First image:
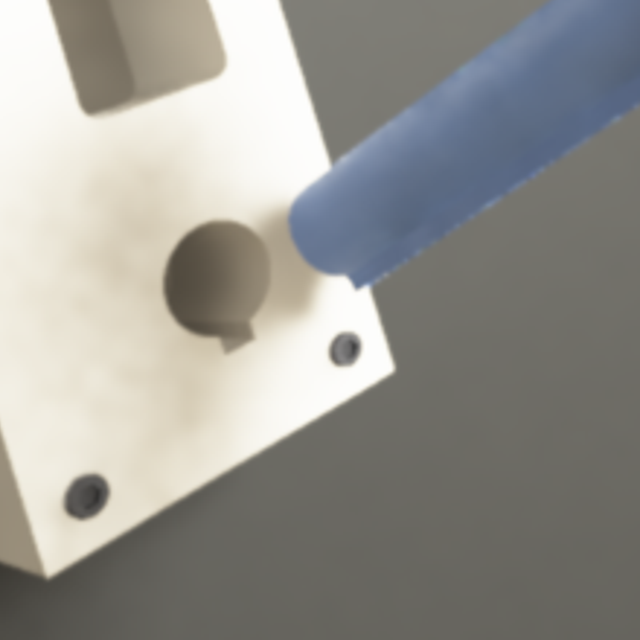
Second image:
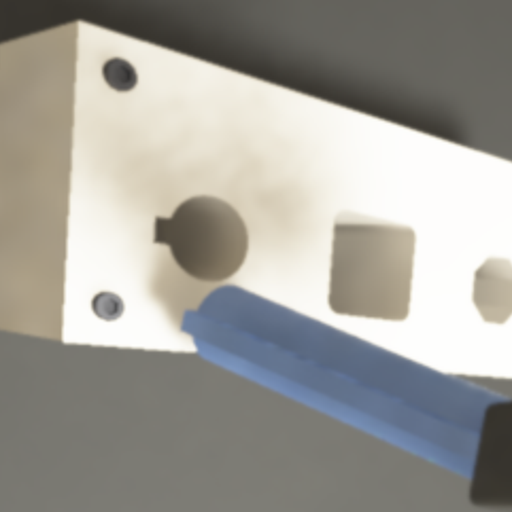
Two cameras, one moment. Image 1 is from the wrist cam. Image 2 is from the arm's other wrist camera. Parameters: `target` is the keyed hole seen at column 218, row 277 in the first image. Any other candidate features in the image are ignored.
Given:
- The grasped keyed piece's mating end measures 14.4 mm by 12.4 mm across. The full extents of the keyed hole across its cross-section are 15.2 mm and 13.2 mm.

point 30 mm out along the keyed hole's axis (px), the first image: (354, 270)
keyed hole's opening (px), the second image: (209, 238)
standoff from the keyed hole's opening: 5.3 mm

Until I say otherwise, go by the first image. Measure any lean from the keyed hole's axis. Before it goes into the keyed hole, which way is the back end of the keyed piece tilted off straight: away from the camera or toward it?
The back end is tilted 7° away from the camera.

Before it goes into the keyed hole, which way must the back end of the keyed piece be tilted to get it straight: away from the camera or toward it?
The back end must be tilted 7° toward the camera.
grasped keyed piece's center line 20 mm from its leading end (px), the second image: (326, 367)
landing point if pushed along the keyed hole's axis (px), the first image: (310, 230)
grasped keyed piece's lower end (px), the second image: (224, 323)

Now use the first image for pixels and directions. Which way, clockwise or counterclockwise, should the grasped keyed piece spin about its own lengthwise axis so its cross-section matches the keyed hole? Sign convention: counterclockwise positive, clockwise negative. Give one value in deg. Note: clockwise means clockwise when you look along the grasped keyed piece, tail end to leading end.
1
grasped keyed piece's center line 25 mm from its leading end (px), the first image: (463, 134)
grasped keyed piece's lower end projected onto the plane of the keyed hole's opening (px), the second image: (206, 321)

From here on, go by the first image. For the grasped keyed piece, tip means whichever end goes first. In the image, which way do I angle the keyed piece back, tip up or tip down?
Tip up

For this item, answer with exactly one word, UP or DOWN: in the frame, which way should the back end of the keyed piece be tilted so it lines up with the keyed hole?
DOWN
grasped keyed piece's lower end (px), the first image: (333, 228)

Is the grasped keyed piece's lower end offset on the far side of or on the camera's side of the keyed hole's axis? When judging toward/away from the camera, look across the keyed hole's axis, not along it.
far side

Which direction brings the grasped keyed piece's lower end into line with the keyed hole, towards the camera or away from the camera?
towards
